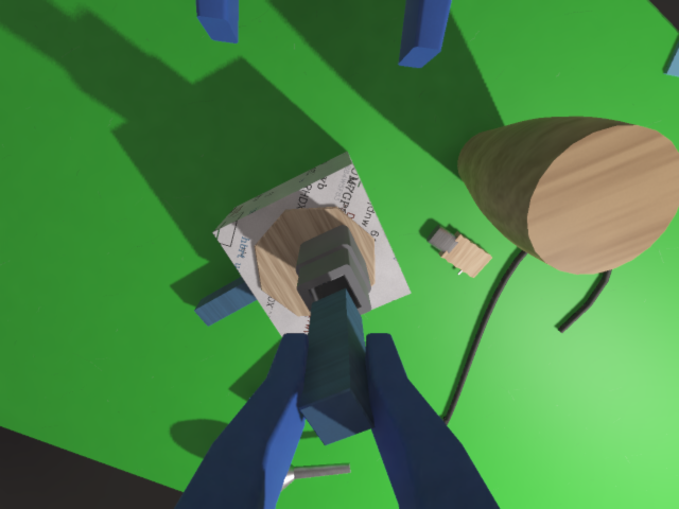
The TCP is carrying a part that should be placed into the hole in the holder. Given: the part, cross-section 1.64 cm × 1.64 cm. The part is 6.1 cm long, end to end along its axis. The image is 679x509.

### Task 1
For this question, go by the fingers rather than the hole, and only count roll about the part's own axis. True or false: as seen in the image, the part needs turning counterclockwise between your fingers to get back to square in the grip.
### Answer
False
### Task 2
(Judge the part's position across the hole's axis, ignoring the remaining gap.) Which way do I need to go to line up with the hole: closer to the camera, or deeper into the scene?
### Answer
Closer to the camera.
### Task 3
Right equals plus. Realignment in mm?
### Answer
-1 mm
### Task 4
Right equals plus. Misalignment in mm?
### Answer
1 mm
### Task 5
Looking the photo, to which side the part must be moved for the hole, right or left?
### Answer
Left
